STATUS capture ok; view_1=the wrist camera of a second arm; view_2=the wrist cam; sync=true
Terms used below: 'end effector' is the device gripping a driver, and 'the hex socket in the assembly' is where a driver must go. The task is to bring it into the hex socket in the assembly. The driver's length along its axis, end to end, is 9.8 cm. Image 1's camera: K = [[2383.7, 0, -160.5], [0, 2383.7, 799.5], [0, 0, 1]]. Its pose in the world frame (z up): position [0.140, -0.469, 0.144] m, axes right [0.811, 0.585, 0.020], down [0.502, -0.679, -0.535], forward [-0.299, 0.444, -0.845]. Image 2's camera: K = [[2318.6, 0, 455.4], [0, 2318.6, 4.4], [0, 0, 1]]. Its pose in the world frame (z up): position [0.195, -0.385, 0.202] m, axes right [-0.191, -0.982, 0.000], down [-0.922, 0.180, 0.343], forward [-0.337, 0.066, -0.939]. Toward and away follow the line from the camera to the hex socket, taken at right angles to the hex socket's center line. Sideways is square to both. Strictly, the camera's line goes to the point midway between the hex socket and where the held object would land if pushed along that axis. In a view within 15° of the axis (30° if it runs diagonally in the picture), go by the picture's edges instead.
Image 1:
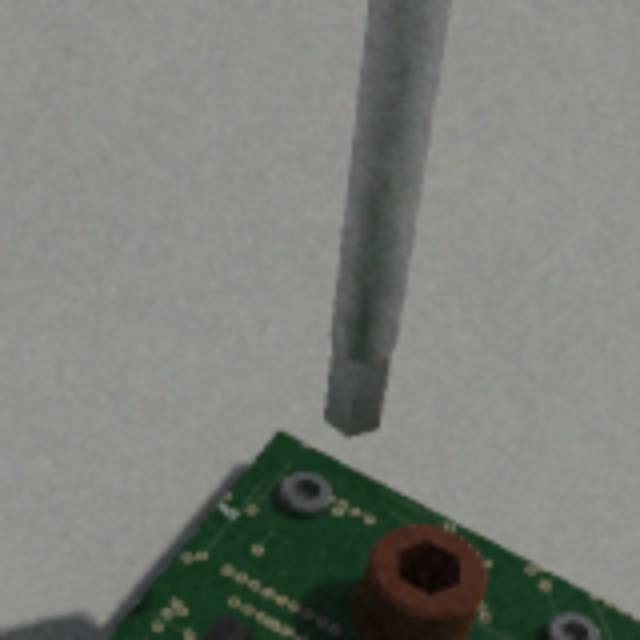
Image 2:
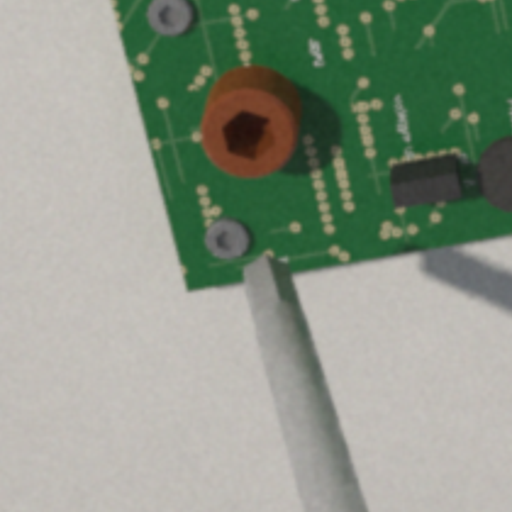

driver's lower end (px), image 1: (354, 413)
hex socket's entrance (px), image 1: (428, 567)
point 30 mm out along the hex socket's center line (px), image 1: (532, 288)
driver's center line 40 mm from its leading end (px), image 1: (405, 38)
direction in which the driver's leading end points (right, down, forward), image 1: [0.12, 0.40, 0.91]
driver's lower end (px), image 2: (266, 275)
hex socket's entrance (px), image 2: (248, 135)
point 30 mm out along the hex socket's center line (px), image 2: (218, 279)
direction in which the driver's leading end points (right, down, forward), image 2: [-0.20, -0.33, 0.92]
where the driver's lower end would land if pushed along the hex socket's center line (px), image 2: (275, 218)
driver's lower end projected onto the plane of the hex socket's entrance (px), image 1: (322, 518)

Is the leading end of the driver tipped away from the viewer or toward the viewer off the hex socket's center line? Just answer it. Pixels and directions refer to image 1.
away

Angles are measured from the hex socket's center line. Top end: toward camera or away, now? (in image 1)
toward

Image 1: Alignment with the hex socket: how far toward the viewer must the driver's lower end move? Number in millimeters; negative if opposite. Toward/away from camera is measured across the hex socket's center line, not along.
1.7

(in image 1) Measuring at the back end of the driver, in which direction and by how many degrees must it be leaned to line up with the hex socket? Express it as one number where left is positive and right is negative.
-4.5°

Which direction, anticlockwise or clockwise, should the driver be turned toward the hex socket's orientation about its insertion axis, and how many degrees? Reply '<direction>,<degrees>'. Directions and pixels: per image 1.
anticlockwise,11.0

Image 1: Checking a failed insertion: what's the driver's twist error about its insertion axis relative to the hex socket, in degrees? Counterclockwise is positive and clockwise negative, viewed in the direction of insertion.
-11.0°
